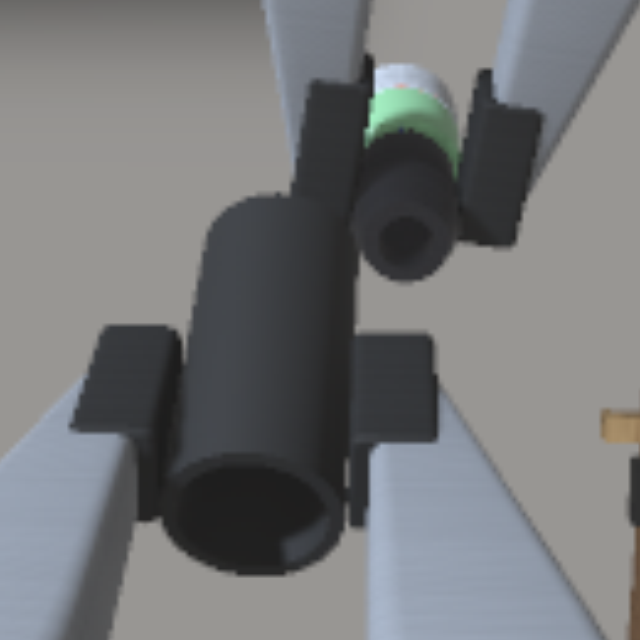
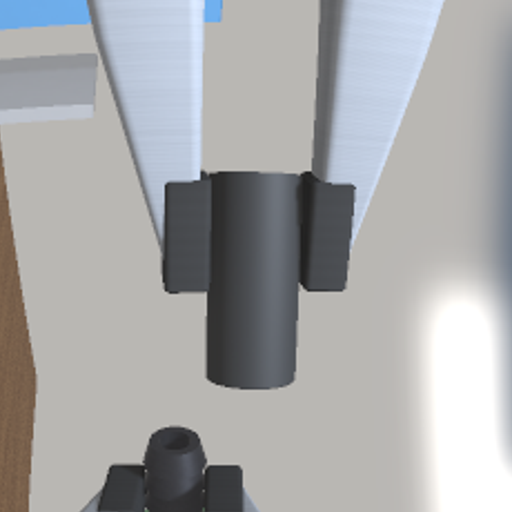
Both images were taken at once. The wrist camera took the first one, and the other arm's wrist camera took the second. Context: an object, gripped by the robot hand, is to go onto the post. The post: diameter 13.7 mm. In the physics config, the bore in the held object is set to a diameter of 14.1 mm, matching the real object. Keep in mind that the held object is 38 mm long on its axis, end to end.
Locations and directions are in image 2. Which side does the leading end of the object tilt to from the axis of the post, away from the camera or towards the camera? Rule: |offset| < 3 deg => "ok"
towards
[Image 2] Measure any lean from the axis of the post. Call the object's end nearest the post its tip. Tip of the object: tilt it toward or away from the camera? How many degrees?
Away, 15°
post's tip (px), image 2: (174, 440)
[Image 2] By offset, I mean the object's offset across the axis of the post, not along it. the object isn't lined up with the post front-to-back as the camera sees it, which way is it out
forward, toward the camera
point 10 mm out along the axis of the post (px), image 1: (407, 277)
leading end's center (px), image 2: (250, 378)
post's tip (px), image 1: (406, 242)
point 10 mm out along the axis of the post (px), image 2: (174, 399)
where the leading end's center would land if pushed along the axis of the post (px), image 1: (289, 195)
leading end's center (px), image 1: (281, 254)
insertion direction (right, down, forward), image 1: [0.04, -0.43, 0.90]
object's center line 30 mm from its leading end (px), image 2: (254, 219)
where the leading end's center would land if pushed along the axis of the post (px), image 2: (245, 453)
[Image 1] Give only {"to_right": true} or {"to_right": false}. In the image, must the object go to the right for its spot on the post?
{"to_right": true}
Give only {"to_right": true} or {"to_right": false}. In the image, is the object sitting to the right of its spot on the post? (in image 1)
{"to_right": false}
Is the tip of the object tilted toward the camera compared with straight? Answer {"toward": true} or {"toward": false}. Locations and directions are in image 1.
{"toward": true}
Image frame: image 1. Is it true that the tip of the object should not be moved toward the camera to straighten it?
Yes
